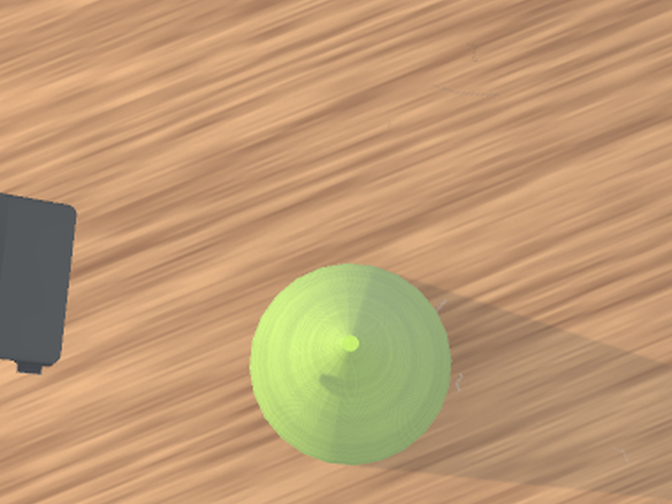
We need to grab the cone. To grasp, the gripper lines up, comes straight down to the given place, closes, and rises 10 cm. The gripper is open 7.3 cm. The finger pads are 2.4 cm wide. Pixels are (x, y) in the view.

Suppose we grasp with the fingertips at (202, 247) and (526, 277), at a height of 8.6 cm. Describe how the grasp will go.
The fingers miss it, and close on air.
